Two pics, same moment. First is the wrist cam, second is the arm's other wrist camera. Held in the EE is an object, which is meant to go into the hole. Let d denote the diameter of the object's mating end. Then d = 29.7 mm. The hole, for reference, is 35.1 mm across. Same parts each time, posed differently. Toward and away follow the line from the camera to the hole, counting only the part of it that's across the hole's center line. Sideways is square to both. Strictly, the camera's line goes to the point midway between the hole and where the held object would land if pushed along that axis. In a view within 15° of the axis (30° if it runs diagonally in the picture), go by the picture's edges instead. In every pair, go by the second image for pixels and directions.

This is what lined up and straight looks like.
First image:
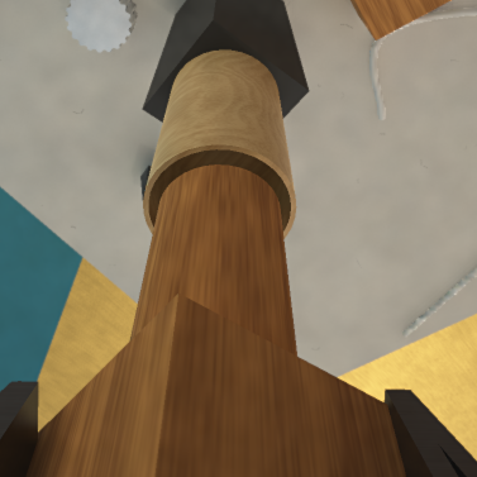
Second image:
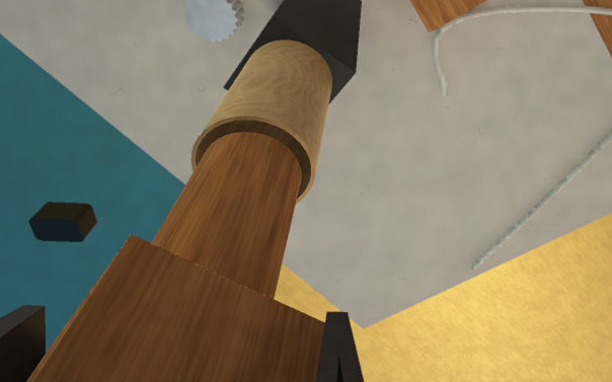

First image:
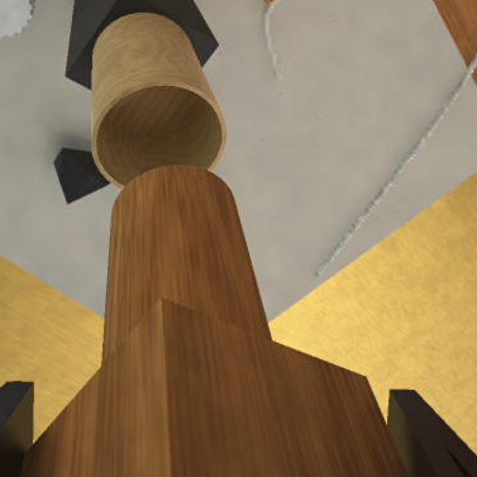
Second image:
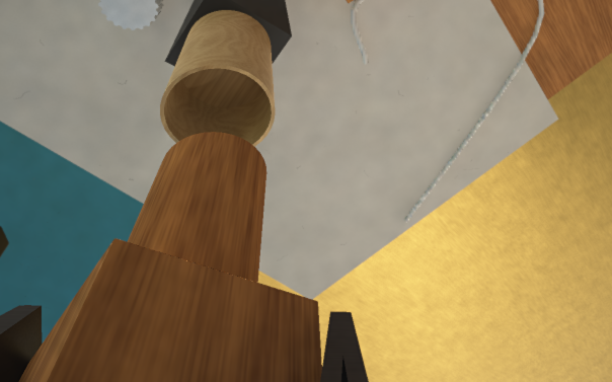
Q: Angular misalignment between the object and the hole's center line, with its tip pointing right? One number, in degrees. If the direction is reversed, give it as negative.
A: +4
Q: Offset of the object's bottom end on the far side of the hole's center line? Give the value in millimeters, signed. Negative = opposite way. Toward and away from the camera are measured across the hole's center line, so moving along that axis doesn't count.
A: +4.4
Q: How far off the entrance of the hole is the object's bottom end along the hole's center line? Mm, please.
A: 25.1 mm
